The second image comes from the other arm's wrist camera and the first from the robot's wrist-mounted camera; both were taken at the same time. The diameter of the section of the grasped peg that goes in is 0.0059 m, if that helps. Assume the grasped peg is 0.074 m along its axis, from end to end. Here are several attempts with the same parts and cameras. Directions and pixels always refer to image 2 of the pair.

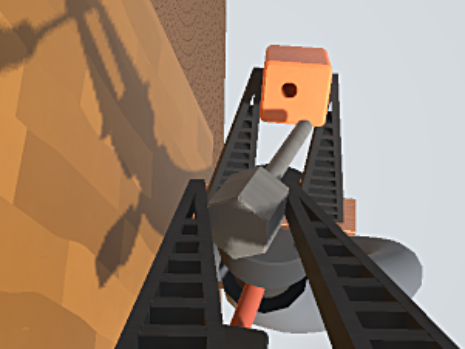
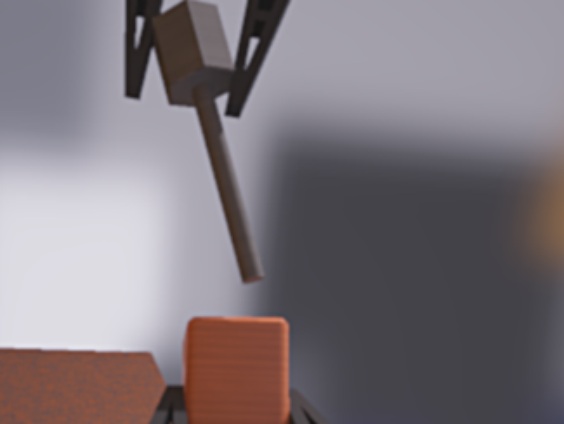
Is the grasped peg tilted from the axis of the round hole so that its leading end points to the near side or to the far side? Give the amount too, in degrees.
6 degrees to the far side

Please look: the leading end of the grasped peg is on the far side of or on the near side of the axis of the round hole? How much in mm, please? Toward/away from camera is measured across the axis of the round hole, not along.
9.0 mm to the near side

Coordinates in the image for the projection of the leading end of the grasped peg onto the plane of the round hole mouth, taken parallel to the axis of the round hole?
(253, 320)

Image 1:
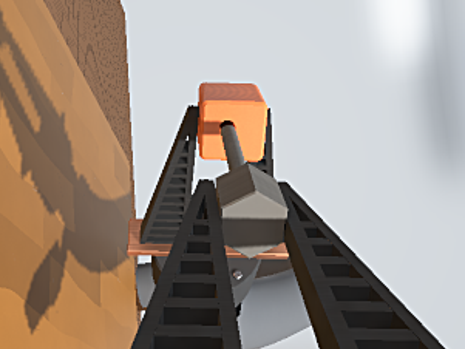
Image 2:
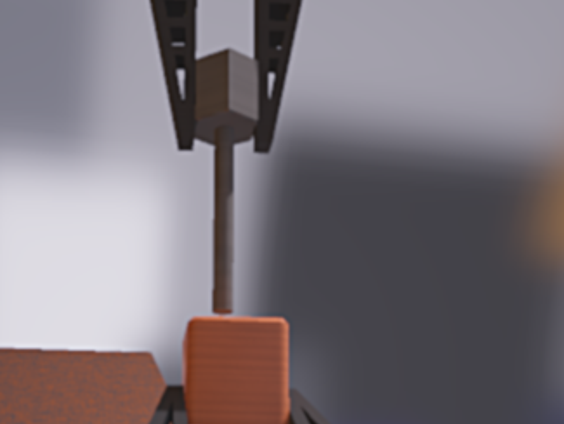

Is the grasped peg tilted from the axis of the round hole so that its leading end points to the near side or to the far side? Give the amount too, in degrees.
0 degrees

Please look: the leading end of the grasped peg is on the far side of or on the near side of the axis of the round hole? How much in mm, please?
0.0 mm

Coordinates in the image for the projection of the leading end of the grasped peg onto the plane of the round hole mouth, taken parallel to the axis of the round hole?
(222, 330)
